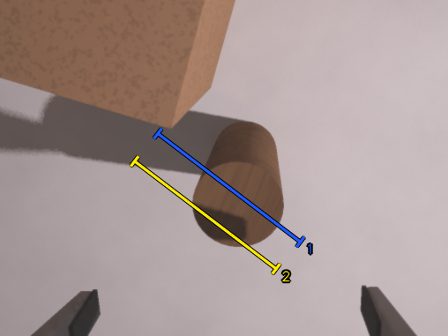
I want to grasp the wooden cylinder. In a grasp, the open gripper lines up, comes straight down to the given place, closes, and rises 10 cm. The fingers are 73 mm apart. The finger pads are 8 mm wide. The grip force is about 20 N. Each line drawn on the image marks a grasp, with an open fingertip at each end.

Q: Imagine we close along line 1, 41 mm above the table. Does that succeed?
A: Yes.
